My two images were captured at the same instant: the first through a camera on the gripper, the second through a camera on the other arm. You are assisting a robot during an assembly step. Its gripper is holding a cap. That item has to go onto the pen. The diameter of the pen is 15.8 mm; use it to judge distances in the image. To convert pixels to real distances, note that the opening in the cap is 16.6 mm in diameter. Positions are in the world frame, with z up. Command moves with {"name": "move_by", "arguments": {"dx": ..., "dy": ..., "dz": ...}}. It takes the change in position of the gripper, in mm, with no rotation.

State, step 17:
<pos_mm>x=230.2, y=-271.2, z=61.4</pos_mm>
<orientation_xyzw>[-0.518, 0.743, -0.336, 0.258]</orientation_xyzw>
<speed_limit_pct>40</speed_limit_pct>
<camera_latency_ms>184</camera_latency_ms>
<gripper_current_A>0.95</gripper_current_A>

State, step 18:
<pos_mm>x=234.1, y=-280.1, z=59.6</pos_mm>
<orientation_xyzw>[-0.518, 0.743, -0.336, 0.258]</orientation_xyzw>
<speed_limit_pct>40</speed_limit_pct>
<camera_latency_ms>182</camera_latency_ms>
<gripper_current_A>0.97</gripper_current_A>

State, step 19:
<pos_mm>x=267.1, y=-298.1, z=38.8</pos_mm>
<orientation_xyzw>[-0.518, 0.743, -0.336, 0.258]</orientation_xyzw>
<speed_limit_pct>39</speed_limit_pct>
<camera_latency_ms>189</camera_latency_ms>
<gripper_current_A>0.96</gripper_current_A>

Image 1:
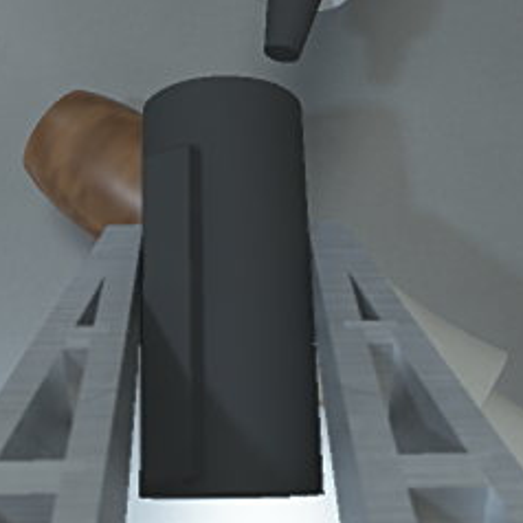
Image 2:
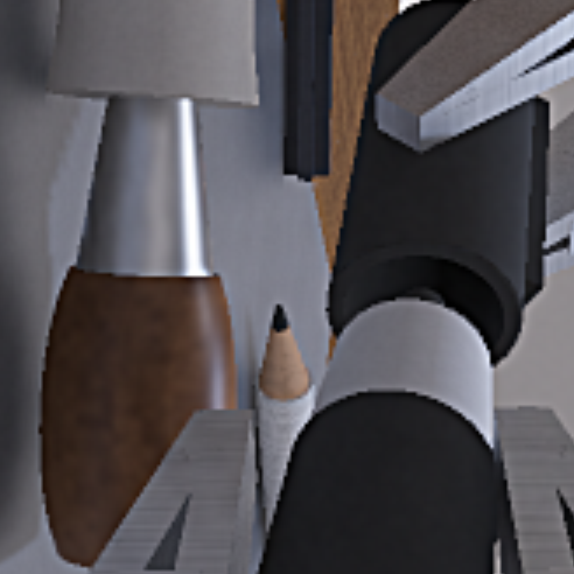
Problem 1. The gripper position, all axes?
x=267.1, y=-298.1, z=38.8
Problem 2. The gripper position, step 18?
x=234.1, y=-280.1, z=59.6
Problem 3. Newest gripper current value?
0.96 A
